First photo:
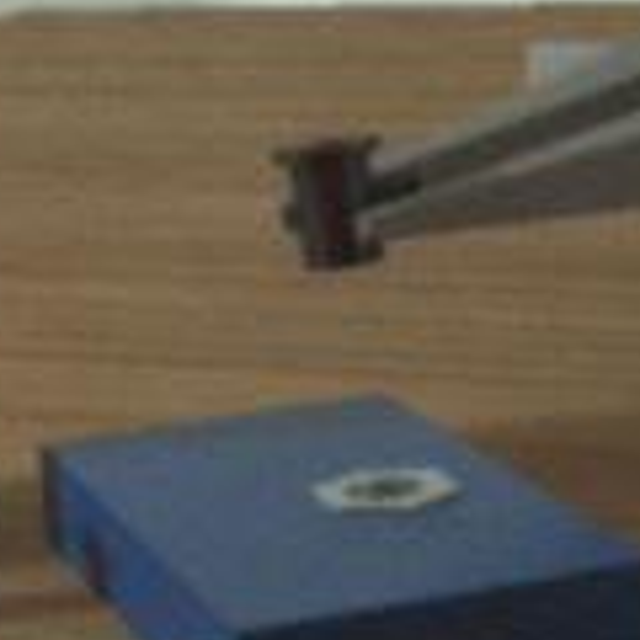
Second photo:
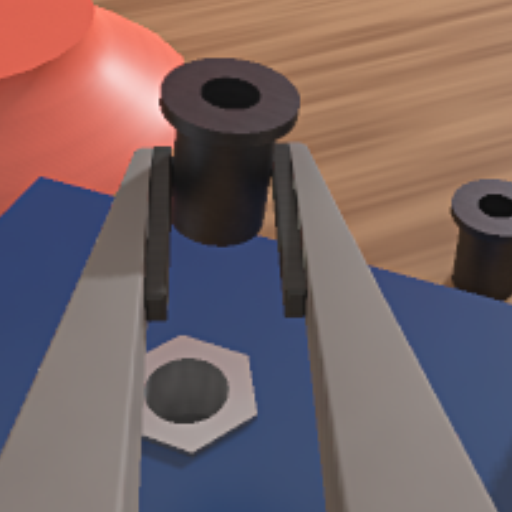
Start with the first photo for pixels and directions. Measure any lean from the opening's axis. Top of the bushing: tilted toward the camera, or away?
Away
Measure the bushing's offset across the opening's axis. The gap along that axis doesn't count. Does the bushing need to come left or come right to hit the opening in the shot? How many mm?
Right, 3.7 mm
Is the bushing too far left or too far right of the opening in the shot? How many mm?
Left, 3.7 mm
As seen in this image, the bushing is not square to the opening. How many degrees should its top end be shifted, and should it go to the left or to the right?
5 degrees, to the right
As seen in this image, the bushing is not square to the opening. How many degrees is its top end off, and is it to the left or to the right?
5 degrees, to the left
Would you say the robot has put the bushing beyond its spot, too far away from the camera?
Yes
